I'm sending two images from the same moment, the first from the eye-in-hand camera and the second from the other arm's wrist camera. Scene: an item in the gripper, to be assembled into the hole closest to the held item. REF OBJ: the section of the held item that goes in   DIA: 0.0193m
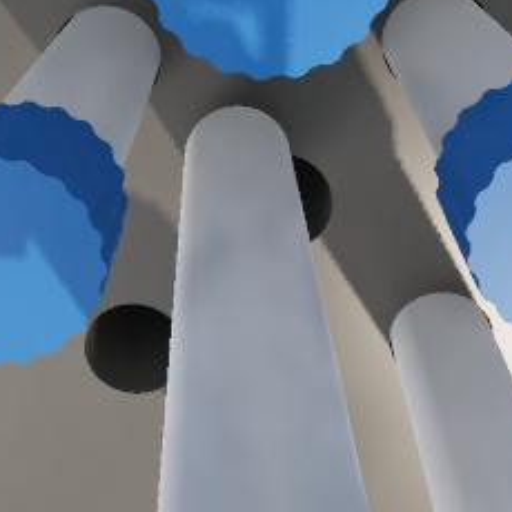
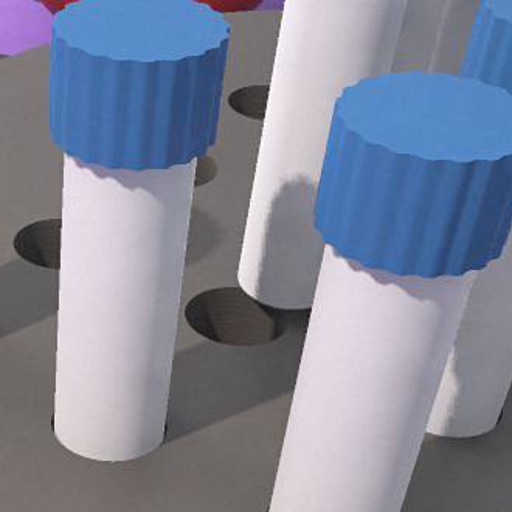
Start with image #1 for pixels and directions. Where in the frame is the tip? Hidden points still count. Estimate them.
(237, 153)
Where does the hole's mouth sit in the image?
(279, 203)
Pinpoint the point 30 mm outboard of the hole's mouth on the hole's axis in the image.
(284, 295)
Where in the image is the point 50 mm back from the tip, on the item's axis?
(248, 317)
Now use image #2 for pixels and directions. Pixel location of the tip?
(286, 283)
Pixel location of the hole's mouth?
(237, 315)
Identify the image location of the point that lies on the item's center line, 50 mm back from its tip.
(338, 33)
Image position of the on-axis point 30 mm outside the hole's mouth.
(260, 172)
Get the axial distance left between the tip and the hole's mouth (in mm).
1.9 mm
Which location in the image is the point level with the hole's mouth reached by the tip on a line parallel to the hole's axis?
(284, 291)
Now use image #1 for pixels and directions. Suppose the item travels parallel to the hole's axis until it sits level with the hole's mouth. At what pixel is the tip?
(237, 149)
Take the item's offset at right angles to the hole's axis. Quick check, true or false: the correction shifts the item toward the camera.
False
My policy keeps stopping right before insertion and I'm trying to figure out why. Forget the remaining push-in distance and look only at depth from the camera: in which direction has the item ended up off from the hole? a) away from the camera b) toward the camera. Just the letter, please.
b
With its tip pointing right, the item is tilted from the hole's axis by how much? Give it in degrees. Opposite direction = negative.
-3
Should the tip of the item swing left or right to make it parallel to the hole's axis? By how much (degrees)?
right, 3°
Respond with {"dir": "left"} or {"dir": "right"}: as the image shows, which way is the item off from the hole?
{"dir": "left"}
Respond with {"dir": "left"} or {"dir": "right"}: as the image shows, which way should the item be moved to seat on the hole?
{"dir": "right"}
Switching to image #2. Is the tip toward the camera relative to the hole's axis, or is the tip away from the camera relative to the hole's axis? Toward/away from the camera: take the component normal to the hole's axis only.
away
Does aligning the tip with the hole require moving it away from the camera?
no
